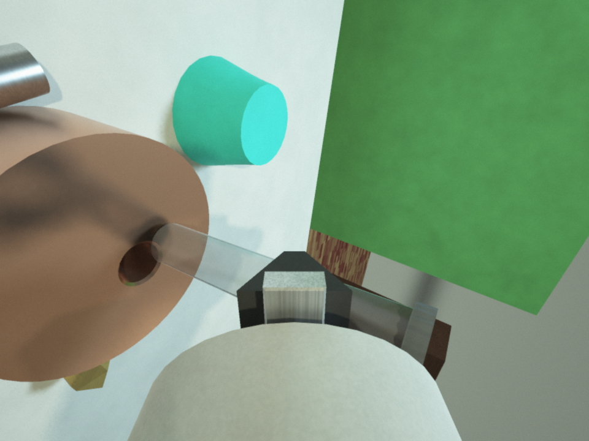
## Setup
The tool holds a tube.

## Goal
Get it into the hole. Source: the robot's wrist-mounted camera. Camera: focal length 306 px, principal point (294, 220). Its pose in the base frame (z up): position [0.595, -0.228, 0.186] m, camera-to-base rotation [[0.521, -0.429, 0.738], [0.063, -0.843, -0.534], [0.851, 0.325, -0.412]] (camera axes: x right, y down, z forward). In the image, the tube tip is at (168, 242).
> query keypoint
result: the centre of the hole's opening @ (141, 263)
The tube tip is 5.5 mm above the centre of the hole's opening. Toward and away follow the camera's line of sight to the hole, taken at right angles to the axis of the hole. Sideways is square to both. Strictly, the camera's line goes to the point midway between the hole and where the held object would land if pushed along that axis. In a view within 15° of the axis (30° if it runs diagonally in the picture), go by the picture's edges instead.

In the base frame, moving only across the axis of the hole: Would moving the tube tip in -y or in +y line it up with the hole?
-y

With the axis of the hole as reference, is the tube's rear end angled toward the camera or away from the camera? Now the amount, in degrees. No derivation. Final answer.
4.6° toward

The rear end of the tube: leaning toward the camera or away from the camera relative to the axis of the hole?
toward

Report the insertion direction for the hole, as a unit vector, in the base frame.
[0.00, 0.00, -1.00]

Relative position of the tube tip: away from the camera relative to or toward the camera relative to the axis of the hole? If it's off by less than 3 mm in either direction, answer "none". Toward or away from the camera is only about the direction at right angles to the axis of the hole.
none

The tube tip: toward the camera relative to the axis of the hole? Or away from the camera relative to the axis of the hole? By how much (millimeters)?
1.1 mm away

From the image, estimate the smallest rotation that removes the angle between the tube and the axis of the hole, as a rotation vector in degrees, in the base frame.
[6, 0, 0]

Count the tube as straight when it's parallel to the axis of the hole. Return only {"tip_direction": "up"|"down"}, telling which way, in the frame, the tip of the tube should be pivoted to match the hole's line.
{"tip_direction": "up"}

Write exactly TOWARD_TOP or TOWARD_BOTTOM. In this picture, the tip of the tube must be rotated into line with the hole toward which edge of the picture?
TOWARD_TOP

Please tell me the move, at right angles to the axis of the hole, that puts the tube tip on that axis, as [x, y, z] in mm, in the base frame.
[-13.2, -7.8, 0.0]

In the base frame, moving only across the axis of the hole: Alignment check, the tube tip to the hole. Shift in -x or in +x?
-x
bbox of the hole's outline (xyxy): [121, 243, 160, 283]
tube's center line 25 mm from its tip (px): (202, 256)
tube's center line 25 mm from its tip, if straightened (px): (203, 260)
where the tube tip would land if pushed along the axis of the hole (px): (161, 238)
